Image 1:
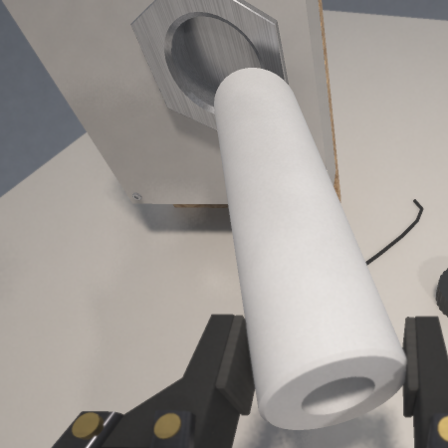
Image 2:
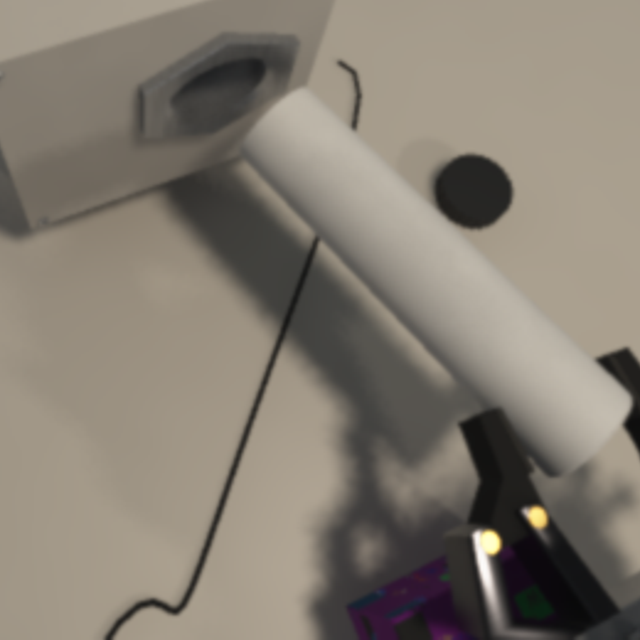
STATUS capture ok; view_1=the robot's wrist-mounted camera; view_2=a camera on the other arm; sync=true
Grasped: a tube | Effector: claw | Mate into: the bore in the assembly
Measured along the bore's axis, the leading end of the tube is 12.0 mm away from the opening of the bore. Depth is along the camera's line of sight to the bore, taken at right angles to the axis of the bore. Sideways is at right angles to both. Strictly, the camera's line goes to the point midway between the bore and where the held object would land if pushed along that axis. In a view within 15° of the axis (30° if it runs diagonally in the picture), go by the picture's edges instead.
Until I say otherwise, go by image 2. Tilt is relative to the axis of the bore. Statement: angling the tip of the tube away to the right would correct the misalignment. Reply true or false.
true
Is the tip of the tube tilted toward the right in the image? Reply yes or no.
no
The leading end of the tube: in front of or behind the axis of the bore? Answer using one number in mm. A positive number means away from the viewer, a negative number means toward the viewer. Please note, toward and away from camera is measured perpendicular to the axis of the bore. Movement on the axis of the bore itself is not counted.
+16
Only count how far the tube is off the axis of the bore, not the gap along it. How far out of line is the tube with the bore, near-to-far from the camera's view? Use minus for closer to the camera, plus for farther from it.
+16 mm
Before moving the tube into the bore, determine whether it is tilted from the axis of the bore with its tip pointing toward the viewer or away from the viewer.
Toward
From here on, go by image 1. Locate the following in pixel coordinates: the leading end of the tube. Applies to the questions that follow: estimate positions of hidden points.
(257, 111)
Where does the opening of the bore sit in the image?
(216, 69)
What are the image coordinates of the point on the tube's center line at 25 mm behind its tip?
(266, 143)
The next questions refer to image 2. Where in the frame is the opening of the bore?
(220, 93)
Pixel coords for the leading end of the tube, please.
(275, 122)
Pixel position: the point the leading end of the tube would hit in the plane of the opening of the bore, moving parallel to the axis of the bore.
(261, 94)
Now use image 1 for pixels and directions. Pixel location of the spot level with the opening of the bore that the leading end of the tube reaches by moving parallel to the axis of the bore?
(263, 98)
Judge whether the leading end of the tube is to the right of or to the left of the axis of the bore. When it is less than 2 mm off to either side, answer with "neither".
Right
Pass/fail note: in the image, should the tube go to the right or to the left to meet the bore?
To the left
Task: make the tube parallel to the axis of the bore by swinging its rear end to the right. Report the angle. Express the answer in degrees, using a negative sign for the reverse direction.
-15
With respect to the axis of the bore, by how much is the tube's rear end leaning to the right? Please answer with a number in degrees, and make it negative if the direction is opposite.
+15
